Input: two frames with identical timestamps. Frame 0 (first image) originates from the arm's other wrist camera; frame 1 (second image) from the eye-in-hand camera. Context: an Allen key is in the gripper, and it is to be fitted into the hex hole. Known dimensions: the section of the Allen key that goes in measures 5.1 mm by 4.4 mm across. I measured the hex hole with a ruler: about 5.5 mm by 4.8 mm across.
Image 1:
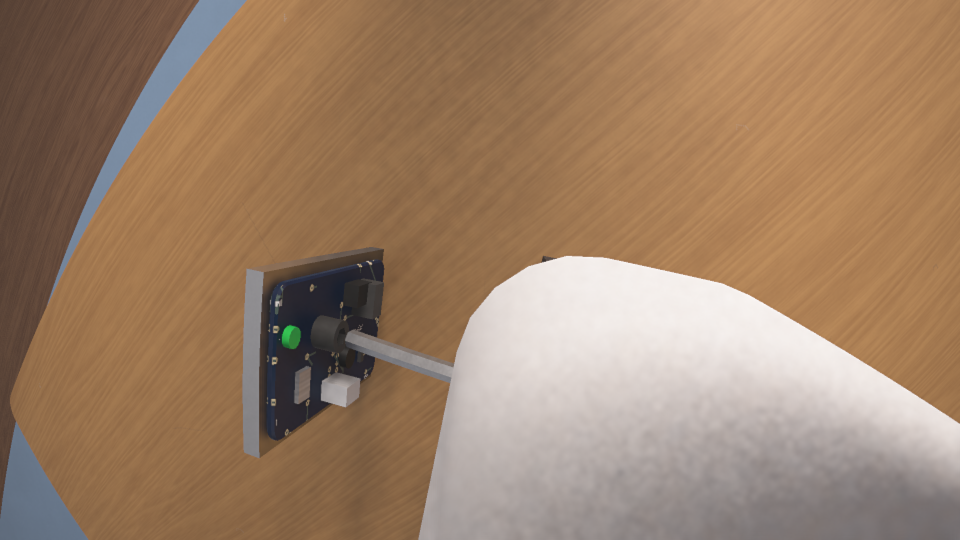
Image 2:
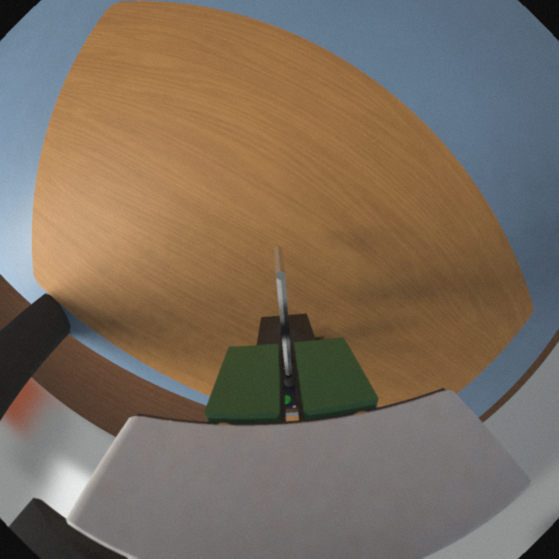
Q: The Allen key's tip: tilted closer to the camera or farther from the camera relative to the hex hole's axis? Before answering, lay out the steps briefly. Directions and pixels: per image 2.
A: Tip at (288, 372)
50 mm back along its center line: (284, 320)
If it were straight, that would be at (277, 316)
The difference has a component of 4.6 px closer to the camera
At about 1.04 px/mm, that's 4.6 / 1.04 = 4.4 mm
Its tail end leans asin(4.4 / 50) = 5° that way, so its tip points farther from the camera
Answer: Farther
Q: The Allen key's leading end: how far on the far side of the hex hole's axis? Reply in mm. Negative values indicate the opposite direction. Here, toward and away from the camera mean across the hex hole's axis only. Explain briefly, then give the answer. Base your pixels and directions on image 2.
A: Image 2: tip at (288, 372), hex hole at (289, 375)
Image 1: tip at (348, 337), hex hole at (341, 337)
Let g be the gap along the axis, d the offset away from image 2's camera, and s the offset to the right in image 2
s ≈ 0.1 mm
In image 2 it looks 1.8 mm out along the axis: 0.64 g + 0.77 d = 1.8
In image 1 it looks 2.1 mm out along the axis: 0.91 g + 0.37 d + 0.19 s = 2.1
Solving: g = 2.0 mm, d = 0.7 mm
Answer: +0.7
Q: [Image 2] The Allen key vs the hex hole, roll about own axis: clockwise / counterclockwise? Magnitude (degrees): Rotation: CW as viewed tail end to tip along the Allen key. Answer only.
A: Counterclockwise, 3°
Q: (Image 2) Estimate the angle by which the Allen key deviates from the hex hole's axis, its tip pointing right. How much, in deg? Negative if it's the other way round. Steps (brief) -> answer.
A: Tip at (288, 372)
50 mm back along its center line: (284, 320)
If it were straight, that would be at (277, 316)
The difference has a component of 6.1 px right
At about 1.79 px/mm, that's 6.1 / 1.79 = 3.4 mm
Its tail end leans asin(3.4 / 50) = 4° that way, so its tip points left
Answer: -4
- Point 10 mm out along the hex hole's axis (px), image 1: (374, 344)
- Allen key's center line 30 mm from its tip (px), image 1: (449, 372)
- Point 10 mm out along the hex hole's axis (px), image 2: (287, 366)
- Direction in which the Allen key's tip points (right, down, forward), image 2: [0.08, 0.86, 0.51]
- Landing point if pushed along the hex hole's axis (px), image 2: (289, 374)
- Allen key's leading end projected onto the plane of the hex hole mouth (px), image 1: (342, 336)
